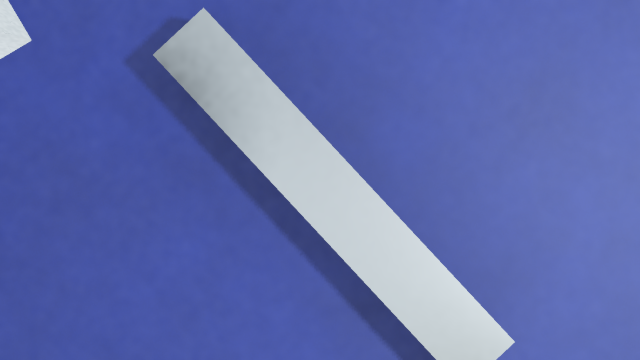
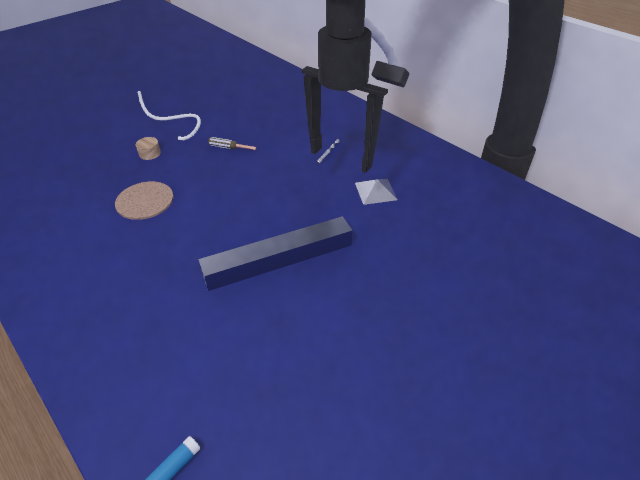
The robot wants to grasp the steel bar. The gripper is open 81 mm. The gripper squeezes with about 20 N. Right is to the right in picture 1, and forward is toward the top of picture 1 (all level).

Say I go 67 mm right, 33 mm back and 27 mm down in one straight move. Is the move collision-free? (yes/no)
yes
